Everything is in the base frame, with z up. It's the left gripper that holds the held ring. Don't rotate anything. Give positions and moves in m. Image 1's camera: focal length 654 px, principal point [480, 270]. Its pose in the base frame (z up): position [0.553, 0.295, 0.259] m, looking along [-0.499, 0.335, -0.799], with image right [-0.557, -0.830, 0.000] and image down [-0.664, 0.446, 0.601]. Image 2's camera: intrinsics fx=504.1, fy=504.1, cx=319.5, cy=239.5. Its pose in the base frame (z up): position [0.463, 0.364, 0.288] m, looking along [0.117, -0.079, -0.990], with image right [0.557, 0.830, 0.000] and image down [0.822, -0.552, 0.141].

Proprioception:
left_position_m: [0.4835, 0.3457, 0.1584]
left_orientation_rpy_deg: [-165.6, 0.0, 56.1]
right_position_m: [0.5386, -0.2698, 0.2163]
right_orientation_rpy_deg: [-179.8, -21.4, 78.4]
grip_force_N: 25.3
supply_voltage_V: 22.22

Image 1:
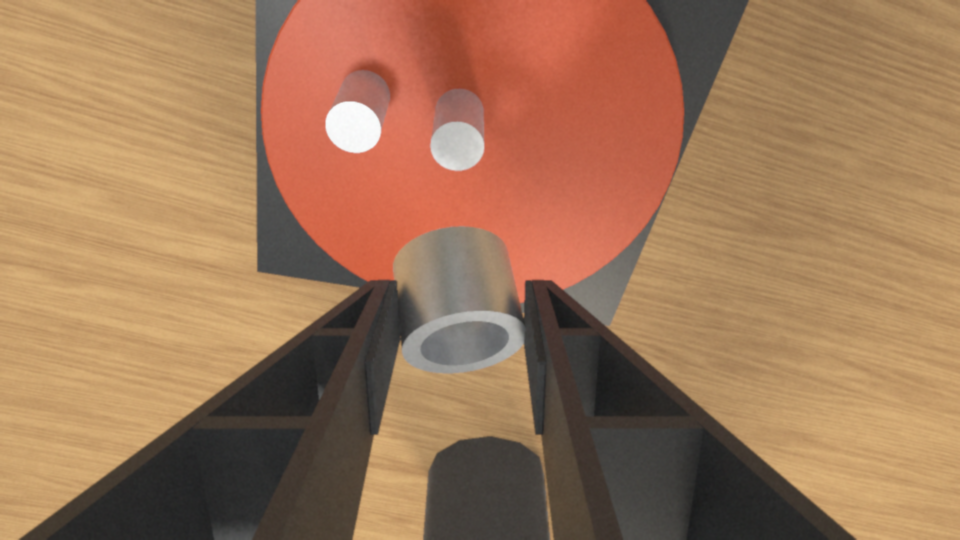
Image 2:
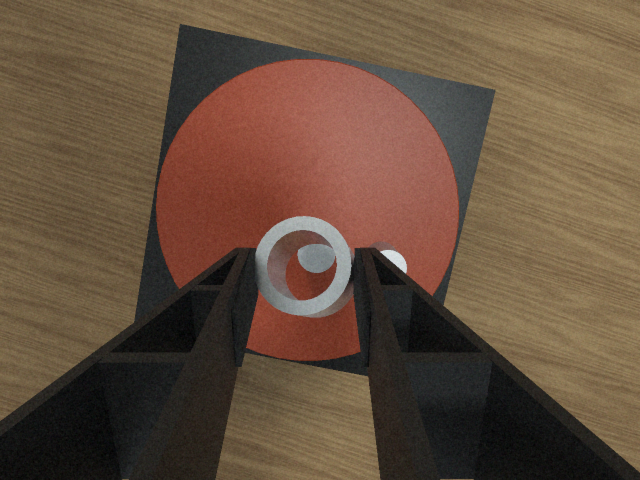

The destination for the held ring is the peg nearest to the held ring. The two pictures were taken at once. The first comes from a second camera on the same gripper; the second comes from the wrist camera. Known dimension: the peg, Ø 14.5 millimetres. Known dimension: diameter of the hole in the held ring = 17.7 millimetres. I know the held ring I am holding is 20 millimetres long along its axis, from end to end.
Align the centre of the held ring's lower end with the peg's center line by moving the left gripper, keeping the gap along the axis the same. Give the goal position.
[0.4857, 0.3441, 0.1584]
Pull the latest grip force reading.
25.3 N
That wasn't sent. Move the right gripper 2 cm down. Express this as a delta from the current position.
[0.0000, 0.0000, -0.0200]
